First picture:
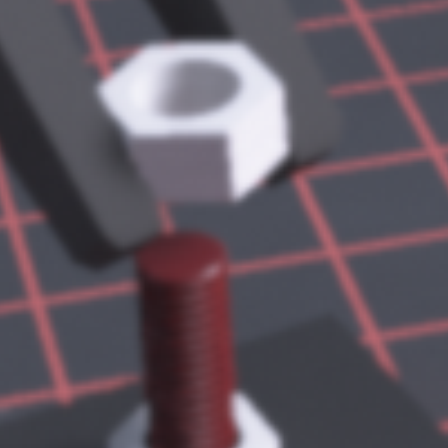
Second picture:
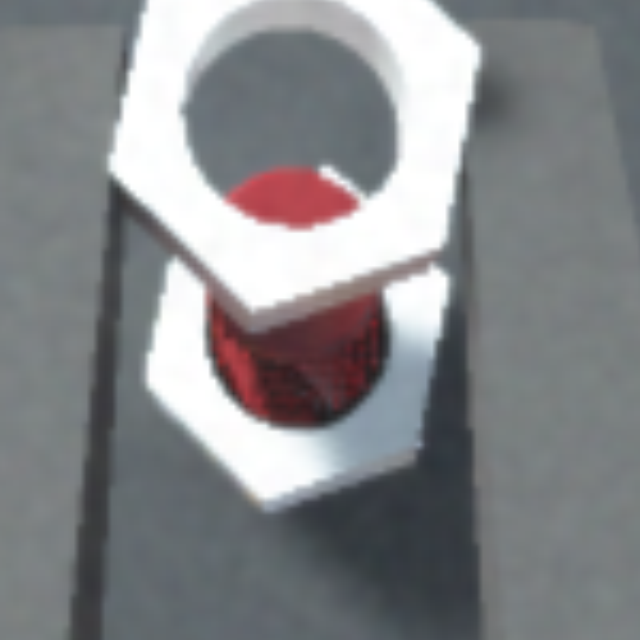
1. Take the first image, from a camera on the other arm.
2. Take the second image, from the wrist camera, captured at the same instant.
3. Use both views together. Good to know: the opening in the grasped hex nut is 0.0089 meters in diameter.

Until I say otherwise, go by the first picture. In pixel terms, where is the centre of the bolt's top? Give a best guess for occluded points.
[180, 254]
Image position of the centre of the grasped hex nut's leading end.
[195, 158]
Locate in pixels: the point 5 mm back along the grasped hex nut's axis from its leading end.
[189, 106]
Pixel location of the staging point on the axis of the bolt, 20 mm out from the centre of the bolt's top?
[166, 46]
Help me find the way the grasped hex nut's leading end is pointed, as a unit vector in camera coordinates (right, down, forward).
[0.09, 0.83, 0.55]
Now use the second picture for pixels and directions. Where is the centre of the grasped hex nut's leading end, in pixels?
[289, 141]
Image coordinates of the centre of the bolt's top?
[292, 262]
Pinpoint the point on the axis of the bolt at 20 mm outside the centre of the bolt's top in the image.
[286, 176]
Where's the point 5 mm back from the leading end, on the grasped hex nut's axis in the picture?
[294, 117]
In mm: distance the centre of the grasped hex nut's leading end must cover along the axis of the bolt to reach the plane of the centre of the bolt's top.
11 mm
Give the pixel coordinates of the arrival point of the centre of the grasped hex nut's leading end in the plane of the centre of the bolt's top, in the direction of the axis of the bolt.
[293, 189]
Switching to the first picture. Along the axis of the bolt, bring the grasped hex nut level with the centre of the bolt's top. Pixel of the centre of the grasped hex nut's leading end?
[202, 269]
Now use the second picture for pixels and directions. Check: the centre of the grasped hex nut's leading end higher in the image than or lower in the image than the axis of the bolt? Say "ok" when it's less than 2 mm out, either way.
Higher
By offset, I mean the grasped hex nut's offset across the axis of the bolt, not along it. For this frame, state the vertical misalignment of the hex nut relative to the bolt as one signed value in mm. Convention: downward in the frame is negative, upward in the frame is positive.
+3 mm
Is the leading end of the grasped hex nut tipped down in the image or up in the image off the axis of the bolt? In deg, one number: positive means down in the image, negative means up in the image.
-0.1
